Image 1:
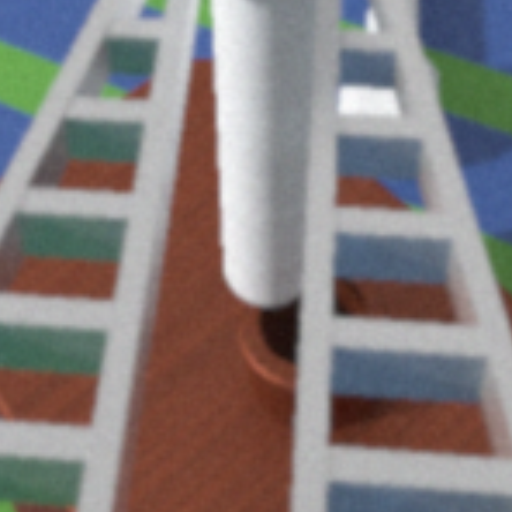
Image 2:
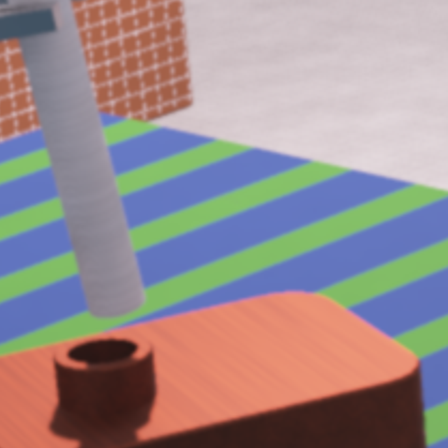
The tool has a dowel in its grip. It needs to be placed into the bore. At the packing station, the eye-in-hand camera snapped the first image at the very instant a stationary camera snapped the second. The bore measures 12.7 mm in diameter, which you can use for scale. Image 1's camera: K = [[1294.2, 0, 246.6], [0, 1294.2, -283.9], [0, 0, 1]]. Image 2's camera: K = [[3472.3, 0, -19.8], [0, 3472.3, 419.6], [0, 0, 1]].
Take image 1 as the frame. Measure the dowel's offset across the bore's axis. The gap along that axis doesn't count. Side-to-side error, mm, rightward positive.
-3.8 mm
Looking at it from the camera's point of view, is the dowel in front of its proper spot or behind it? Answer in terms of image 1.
behind
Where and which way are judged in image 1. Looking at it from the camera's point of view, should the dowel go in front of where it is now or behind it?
front
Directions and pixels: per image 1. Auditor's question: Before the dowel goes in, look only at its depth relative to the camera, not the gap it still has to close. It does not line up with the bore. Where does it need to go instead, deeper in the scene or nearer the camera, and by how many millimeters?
Nearer the camera, 2.7 mm
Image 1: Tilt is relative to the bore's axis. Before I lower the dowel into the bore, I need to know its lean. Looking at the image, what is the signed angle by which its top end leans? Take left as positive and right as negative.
-6.2°
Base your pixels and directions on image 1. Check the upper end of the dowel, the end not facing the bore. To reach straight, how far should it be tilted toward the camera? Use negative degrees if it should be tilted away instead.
-6.5°
